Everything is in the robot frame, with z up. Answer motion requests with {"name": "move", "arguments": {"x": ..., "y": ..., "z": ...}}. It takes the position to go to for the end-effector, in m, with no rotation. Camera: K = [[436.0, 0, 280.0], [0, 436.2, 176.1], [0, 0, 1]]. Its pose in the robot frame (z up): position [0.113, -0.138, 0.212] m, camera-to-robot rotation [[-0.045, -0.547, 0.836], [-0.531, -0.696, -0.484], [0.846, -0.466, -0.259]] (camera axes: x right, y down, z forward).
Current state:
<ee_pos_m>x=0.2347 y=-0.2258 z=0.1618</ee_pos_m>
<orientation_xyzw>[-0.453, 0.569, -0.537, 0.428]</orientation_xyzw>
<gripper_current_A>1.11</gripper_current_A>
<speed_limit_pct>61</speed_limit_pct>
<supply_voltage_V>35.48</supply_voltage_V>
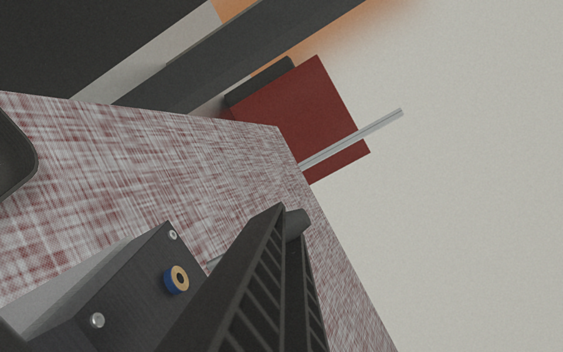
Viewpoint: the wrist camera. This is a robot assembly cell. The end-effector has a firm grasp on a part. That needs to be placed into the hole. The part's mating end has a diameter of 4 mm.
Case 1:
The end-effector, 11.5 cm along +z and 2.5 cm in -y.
{"name": "move", "arguments": {"x": 0.2347, "y": -0.2508, "z": 0.2768}}
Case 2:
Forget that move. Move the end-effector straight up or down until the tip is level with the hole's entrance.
{"name": "move", "arguments": {"x": 0.2347, "y": -0.2258, "z": 0.1511}}
